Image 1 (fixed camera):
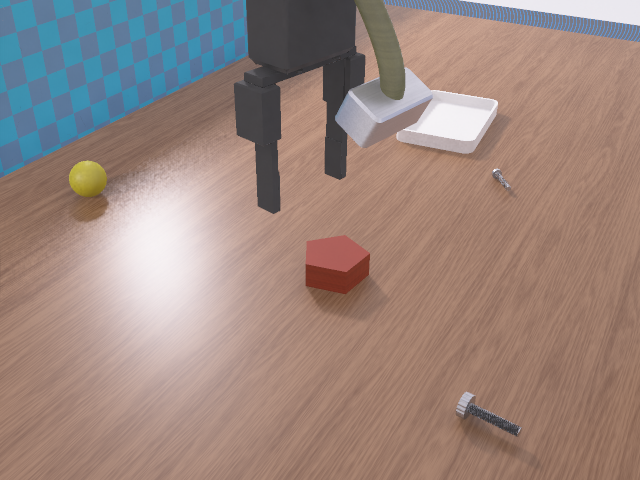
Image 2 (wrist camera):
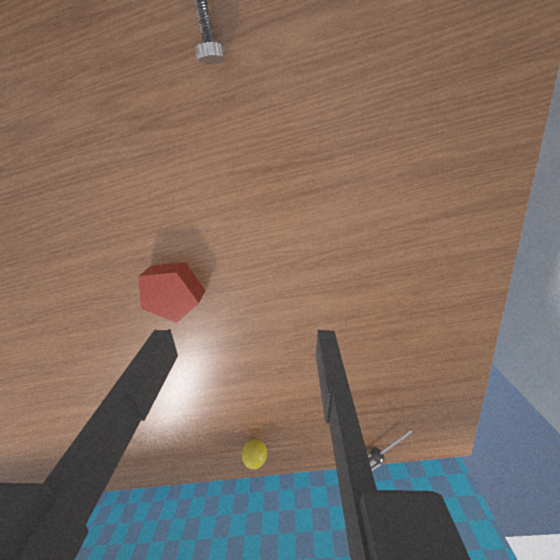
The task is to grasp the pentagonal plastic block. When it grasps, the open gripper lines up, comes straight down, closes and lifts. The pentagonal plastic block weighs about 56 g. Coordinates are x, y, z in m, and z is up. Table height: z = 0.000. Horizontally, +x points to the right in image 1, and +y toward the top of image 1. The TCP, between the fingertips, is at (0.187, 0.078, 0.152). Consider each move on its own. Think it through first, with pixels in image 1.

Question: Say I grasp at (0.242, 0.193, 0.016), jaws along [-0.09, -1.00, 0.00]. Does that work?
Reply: Open fingertips: (363, 280) and (366, 244)
Their height above the table: 0.016 m
Way in: clear.
The fingers overlap it by 0.009 m from their tips.
They meet a corner or a slope.
That's too steep for friction to hold.
Answer: No

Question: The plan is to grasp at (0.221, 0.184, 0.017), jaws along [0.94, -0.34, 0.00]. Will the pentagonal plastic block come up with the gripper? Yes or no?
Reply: Open fingertips: (311, 259) and (374, 272)
Their height above the table: 0.017 m
Way in: a finger hits the pentagonal plastic block at (309, 256).
Answer: No

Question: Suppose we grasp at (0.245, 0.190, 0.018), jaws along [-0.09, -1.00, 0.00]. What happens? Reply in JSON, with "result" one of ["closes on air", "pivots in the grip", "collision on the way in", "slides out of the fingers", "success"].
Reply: Open fingertips: (367, 280) and (369, 244)
Their height above the table: 0.018 m
Way in: clear.
The fingers overlap it by 0.007 m from their tips.
They meet a corner or a slope.
That's too steep for friction to hold.
Answer: {"result": "slides out of the fingers"}
